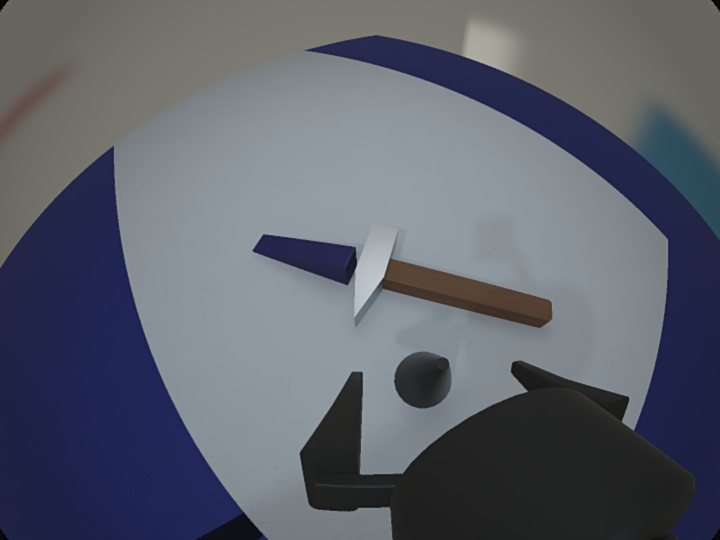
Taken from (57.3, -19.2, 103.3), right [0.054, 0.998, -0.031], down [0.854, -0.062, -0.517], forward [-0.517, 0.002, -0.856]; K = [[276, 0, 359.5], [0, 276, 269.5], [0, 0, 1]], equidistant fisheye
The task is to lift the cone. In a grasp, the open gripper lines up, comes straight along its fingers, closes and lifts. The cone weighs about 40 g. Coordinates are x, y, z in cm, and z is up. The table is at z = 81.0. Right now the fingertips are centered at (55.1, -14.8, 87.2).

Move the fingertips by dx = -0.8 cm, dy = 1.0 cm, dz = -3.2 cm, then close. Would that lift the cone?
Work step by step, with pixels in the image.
Open fingertips: (377, 372) and (501, 364)
Their height above the table: 3.0 cm
Way in: clear.
The fingers overlap it by 2.3 cm from their tips.
Width at the pads: 2.9 cm
Once gripped, the pads press on it about 20° from head-on.
Weight: about 40 g
Center of mass: (428, 375)
The pads can hold that.
Answer: Yes

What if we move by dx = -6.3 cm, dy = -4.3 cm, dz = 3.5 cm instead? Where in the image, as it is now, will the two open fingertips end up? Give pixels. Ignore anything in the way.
(280, 257) and (444, 255)

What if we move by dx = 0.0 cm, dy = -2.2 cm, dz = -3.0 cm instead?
(331, 385) and (465, 380)

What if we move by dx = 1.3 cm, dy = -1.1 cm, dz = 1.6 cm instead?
(342, 397) and (511, 386)

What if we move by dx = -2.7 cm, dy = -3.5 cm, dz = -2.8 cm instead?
(312, 348) and (442, 346)

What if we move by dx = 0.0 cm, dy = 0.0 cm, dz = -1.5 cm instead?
(363, 381) and (501, 372)

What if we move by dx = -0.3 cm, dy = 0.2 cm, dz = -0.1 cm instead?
(366, 372) and (512, 362)

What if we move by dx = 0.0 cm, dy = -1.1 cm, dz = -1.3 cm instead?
(346, 381) and (488, 374)
